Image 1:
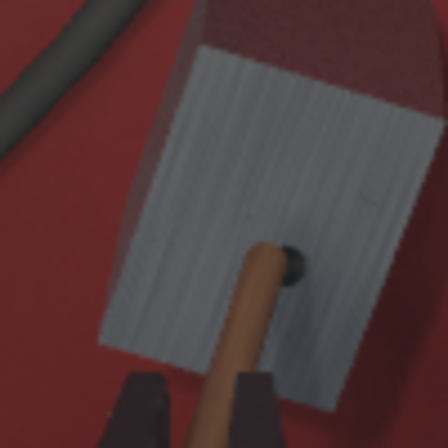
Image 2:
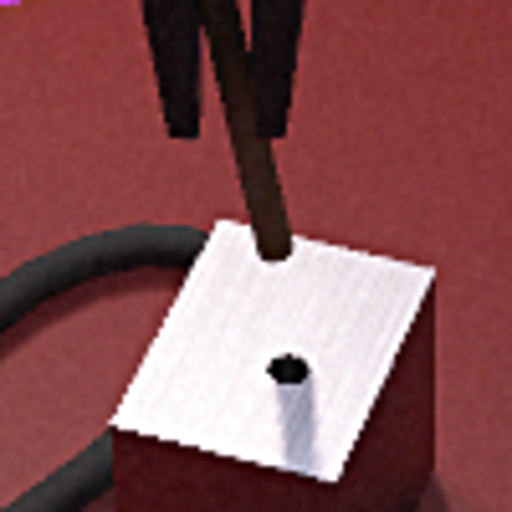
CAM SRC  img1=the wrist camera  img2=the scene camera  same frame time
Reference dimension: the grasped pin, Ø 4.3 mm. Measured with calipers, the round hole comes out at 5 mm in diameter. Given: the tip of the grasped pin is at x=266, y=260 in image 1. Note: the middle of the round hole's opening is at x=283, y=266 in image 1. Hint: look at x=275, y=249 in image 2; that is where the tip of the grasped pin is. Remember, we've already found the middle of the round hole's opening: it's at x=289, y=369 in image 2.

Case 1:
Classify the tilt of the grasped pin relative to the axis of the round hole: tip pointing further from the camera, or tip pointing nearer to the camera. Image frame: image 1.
nearer
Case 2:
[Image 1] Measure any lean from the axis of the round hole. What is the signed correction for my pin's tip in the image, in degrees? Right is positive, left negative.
-8°
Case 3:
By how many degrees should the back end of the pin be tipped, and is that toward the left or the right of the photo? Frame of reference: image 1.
8°, toward the right.
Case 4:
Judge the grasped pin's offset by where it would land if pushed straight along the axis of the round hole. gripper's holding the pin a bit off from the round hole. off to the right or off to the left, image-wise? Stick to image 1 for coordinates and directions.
to the left
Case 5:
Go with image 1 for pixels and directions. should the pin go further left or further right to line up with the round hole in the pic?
further right
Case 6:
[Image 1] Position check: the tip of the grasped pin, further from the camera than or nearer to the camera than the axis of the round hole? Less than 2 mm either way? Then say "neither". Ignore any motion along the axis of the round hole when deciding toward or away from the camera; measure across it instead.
nearer
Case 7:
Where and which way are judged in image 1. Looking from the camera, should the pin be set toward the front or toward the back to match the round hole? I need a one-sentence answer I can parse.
It should be set toward the back.
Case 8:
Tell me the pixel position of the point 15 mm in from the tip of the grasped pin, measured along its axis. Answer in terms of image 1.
x=238, y=349
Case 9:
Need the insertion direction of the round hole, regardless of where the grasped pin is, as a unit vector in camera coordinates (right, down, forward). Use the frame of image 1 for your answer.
[0.00, -0.35, 0.94]
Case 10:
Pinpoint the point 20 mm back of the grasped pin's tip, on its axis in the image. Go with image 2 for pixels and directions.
x=247, y=129
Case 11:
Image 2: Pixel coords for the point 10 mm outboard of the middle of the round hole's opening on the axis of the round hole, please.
x=287, y=305
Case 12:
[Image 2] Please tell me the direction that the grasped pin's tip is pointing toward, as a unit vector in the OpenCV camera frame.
[0.25, 0.74, 0.63]
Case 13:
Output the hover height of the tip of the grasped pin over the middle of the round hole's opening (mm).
12.1 mm
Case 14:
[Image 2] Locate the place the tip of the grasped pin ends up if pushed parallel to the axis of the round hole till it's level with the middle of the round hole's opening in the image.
x=277, y=326
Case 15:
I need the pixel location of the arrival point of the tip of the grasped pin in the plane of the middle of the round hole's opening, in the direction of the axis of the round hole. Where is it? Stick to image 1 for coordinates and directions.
x=270, y=205
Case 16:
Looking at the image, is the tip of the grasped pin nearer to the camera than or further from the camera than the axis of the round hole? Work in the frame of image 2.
further
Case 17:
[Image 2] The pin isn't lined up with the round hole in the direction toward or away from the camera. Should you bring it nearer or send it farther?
Nearer
